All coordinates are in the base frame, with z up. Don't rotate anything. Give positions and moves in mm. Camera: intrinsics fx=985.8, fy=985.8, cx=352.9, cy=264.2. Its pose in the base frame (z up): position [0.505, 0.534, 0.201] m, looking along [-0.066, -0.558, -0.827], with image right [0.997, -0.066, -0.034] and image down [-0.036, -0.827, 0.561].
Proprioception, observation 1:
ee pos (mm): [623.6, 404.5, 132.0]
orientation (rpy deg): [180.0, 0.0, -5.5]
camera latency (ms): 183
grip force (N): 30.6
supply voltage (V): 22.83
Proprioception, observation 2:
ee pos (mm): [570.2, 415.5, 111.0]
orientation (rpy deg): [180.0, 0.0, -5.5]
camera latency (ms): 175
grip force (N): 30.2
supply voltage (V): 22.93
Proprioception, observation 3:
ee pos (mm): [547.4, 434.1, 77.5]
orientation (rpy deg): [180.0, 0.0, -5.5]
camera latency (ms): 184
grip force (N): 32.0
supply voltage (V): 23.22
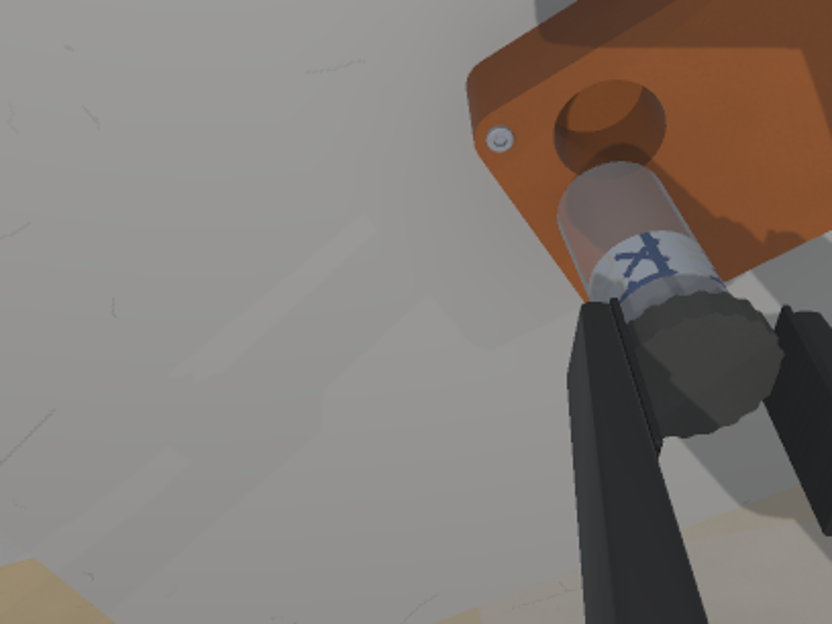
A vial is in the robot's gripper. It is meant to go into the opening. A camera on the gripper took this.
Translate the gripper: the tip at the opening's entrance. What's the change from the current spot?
[1.1, 10.6, -10.2]
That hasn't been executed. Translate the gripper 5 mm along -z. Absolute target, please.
[547.4, 434.1, 72.5]
